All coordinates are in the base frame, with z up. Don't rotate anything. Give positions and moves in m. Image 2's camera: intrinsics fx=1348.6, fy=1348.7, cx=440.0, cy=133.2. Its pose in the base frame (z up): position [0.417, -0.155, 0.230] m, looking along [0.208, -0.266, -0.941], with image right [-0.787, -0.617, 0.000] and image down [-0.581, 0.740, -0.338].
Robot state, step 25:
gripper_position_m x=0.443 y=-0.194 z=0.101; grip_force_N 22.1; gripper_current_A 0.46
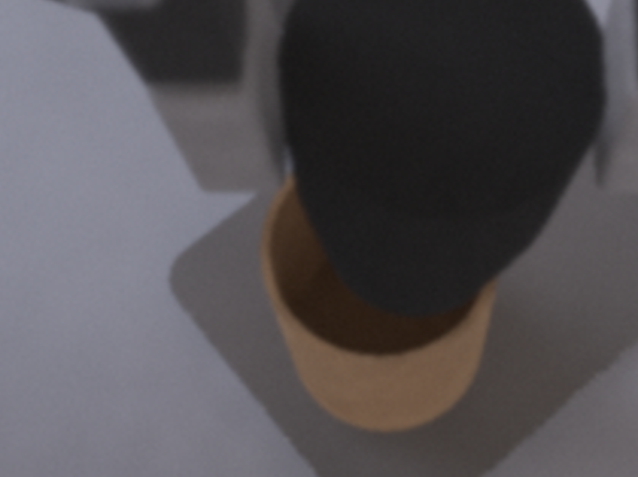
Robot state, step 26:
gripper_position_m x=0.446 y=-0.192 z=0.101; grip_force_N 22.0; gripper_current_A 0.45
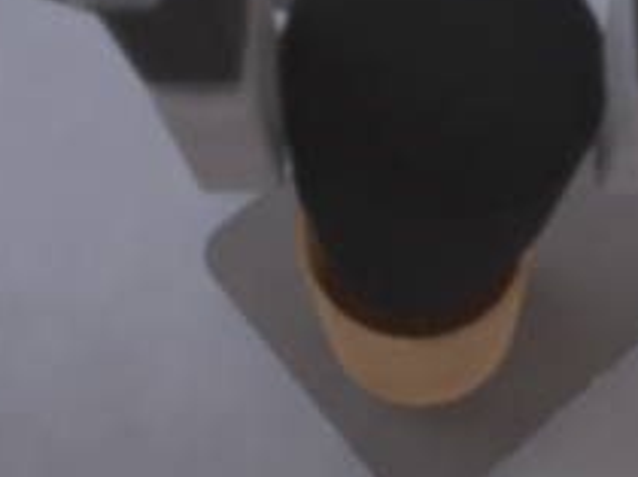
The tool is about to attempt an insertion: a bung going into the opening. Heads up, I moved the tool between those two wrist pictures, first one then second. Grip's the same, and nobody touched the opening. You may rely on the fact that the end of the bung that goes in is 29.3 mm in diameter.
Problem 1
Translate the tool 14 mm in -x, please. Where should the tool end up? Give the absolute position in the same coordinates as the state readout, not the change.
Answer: x=0.432 y=-0.192 z=0.101
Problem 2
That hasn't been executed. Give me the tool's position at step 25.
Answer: x=0.443 y=-0.194 z=0.101
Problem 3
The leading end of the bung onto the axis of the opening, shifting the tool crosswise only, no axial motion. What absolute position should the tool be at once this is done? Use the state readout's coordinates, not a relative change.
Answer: x=0.449 y=-0.196 z=0.101
